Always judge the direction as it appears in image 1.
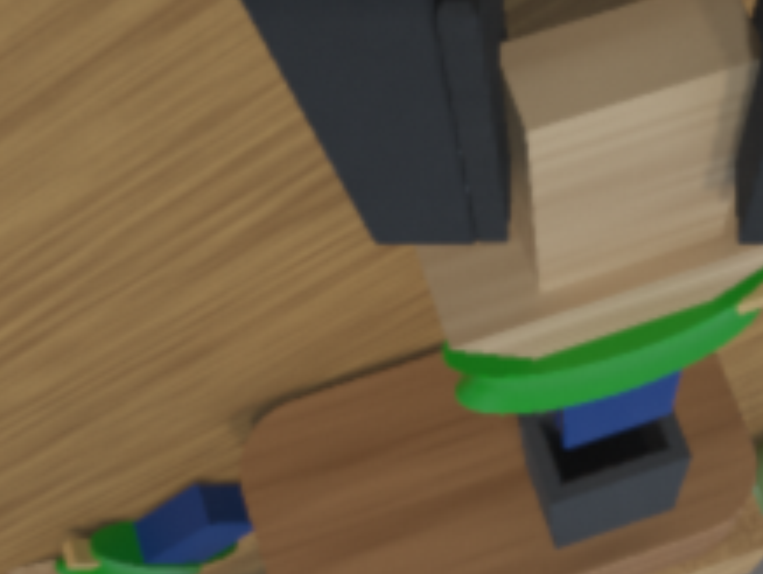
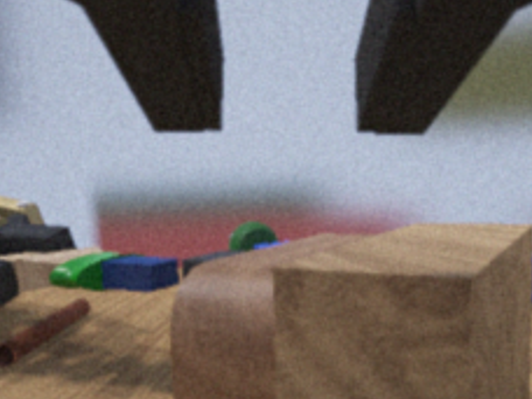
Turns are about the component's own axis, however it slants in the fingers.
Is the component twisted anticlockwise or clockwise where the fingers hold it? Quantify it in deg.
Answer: 20° anticlockwise
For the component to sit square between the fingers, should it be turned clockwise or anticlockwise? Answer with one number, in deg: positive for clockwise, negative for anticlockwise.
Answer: +20
